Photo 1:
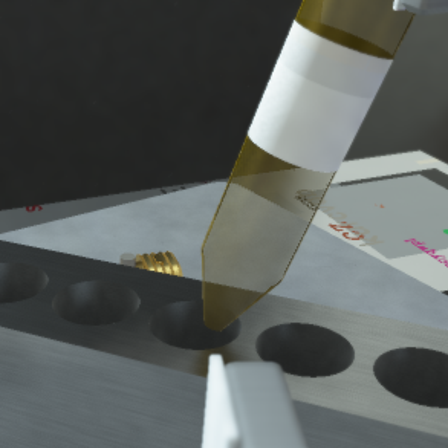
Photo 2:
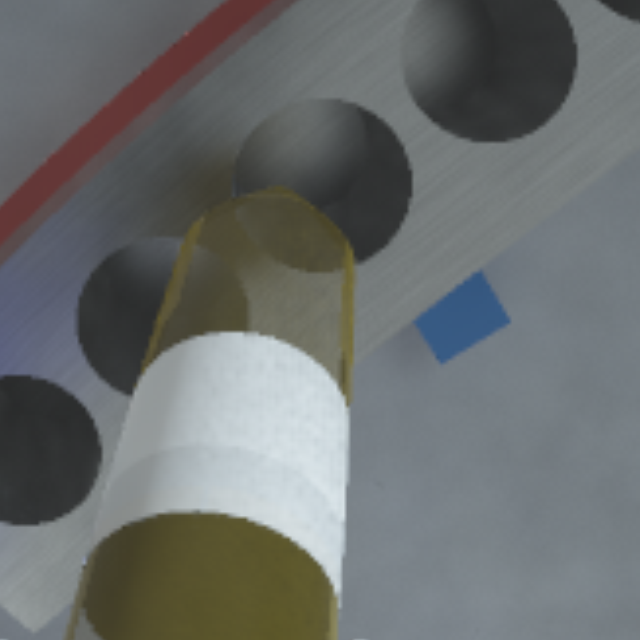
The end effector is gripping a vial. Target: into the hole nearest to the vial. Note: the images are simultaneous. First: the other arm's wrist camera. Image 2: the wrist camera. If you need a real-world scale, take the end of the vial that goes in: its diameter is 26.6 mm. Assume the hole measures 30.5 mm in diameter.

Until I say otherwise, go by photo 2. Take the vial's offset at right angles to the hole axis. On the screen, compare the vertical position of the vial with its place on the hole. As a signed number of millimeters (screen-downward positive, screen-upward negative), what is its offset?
+2 mm
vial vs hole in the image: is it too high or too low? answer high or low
low
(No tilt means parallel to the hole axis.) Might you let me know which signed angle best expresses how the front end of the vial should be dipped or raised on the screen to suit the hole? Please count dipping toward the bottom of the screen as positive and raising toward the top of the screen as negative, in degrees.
+15.6°
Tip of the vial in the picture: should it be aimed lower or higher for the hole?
lower
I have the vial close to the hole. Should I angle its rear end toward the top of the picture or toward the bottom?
Top
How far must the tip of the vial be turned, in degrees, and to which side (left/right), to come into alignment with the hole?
8.2 degrees, left
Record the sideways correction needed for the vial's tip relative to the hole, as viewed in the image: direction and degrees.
Left, 8.2°
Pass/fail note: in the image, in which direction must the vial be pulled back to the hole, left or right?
Right
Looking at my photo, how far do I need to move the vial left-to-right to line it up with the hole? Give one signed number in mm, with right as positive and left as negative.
+7 mm
